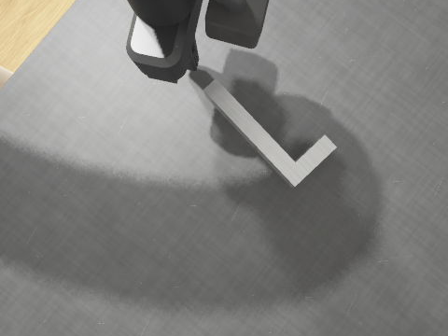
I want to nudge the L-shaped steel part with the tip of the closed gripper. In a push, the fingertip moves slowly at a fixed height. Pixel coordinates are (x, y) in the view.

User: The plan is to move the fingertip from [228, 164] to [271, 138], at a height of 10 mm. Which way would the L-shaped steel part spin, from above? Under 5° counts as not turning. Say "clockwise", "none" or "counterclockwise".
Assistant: none
